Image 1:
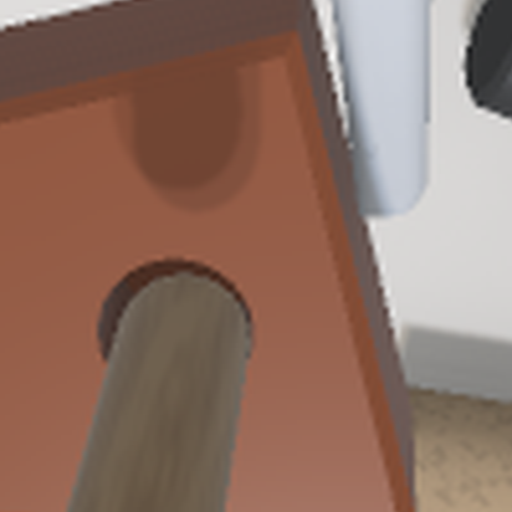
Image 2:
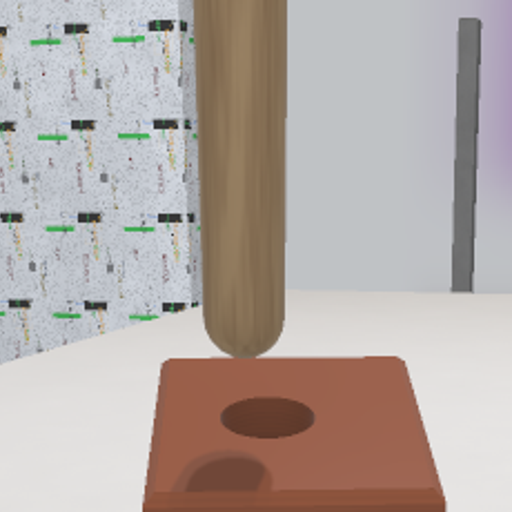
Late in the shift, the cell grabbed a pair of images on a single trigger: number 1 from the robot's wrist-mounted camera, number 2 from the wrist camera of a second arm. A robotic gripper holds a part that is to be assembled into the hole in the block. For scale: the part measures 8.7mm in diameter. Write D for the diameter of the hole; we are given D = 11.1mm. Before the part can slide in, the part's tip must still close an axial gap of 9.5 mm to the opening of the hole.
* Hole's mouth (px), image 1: (175, 333)
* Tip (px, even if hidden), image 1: (188, 320)
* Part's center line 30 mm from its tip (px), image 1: (150, 493)
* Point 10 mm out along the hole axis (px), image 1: (166, 386)
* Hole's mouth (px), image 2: (267, 417)
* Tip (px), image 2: (244, 354)
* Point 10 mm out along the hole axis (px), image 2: (266, 335)
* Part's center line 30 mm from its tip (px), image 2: (241, 58)
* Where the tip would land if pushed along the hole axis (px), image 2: (246, 432)
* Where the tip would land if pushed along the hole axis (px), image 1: (195, 272)

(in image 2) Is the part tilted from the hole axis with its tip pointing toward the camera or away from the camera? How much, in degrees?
Away, 1.3°

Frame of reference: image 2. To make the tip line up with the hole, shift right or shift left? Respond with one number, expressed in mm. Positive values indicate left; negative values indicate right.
-2.5

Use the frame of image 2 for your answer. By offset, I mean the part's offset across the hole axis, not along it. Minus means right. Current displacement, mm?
2.5 mm

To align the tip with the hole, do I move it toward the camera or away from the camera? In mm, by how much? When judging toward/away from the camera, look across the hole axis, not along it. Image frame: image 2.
Away, 4.1 mm
